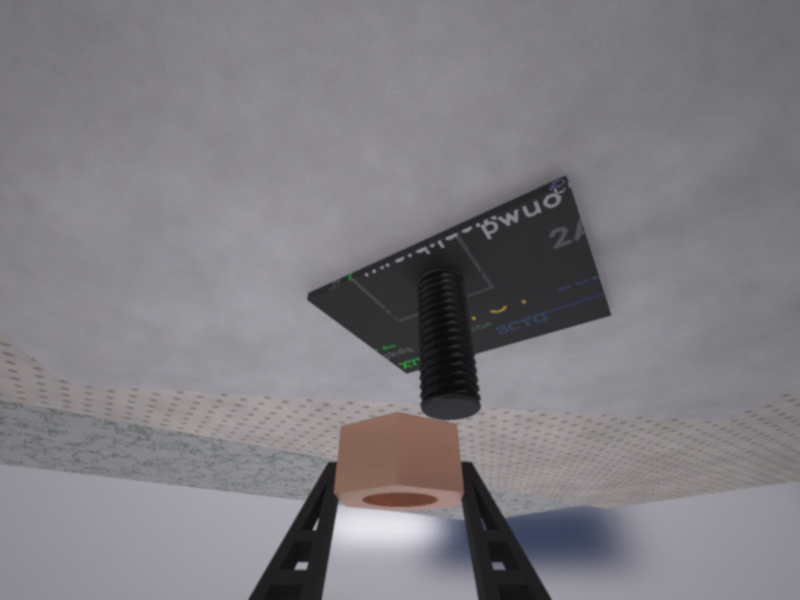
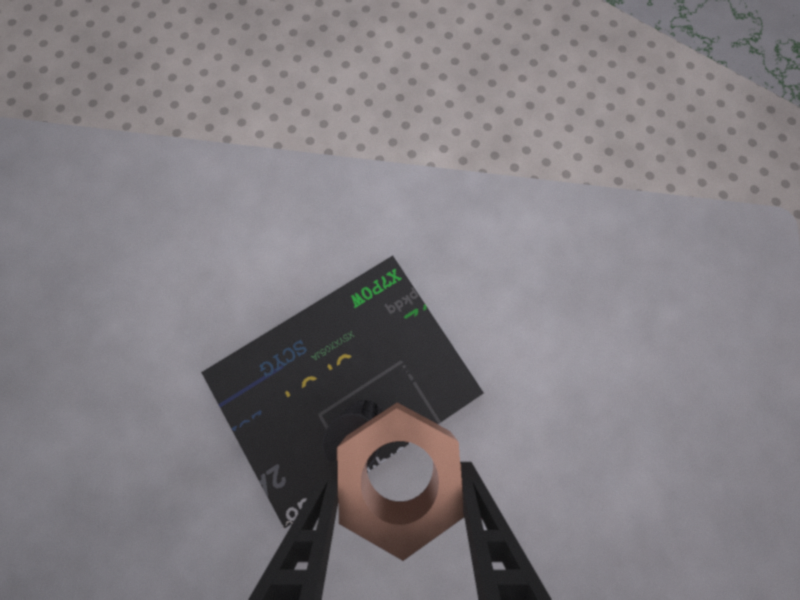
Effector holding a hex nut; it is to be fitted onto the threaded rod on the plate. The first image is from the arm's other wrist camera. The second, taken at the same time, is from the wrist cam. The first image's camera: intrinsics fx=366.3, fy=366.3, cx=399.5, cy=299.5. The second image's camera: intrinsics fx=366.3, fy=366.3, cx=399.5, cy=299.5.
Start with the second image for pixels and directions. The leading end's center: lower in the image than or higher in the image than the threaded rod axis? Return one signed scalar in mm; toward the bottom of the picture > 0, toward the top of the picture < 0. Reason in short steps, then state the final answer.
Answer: Leading end at [399, 465], threaded rod at [350, 443]
Gap along the axis ≈ 11.5 mm
Pushed straight on, it lands at [399, 457]
Its miss has a component of 14.5 px toward the bottom of the picture
Scale that way ≈ 2.66 px/mm
Offset = 14.5 / 2.66 = 5.5 mm
Final answer: 5.5
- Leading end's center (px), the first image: [400, 435]
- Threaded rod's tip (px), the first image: [451, 410]
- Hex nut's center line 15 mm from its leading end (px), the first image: [400, 481]
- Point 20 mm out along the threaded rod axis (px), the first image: [455, 465]
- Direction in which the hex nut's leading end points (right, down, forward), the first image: [0.00, -0.79, 0.62]
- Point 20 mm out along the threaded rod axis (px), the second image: [343, 454]
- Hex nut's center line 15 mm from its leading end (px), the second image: [399, 477]
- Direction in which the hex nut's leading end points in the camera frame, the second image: [0.00, 0.18, 0.98]
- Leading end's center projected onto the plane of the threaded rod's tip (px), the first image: [400, 404]
